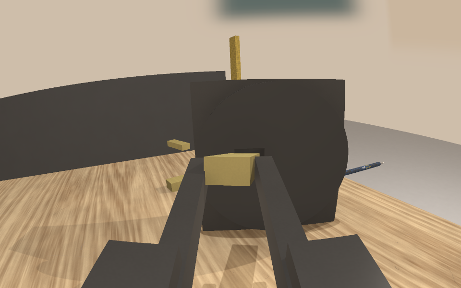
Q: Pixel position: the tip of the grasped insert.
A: (244, 162)

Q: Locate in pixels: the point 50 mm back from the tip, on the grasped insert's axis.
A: (232, 168)

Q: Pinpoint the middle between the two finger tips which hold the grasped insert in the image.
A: (231, 166)

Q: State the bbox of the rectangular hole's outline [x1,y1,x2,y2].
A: [235, 149, 263, 167]

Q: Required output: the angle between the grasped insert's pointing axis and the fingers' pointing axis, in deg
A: 22°

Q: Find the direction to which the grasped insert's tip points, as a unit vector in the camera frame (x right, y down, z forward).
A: [0.17, 0.01, 0.99]

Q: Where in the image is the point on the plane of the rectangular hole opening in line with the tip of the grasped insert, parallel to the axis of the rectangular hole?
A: (242, 152)

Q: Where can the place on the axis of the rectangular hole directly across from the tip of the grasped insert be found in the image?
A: (252, 168)

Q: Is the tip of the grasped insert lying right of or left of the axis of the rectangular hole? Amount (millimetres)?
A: Left, 4.5 mm

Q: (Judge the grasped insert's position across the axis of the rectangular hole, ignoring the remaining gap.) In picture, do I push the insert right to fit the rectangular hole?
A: Yes

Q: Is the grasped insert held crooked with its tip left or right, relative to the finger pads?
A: Right

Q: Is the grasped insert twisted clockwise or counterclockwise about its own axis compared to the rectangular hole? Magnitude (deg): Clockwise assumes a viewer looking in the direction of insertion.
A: Clockwise, 1°

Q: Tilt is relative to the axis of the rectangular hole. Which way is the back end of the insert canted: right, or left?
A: It's canted left.

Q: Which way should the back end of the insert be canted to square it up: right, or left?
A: It should be canted right.

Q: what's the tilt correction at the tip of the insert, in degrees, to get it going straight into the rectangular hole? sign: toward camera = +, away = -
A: +17°

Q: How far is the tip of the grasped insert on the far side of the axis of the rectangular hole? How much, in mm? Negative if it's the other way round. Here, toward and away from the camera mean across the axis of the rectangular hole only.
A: -6.2

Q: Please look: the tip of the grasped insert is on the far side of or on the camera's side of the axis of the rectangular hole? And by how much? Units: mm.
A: Camera's side, 6.2 mm
